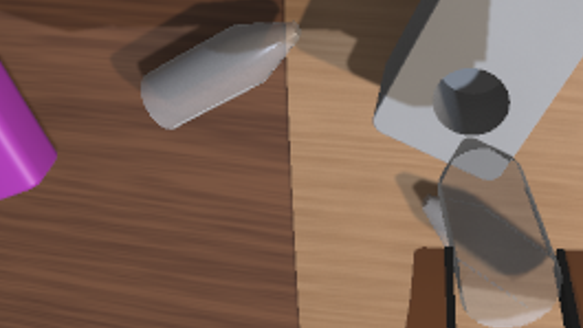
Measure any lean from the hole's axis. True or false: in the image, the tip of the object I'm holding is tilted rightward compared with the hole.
False

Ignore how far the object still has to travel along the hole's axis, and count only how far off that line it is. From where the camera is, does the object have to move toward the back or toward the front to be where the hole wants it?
back

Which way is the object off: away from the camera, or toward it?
toward

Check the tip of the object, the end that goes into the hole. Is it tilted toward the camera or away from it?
Away from it

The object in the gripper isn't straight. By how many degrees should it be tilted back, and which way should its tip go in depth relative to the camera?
2°, tip toward the camera
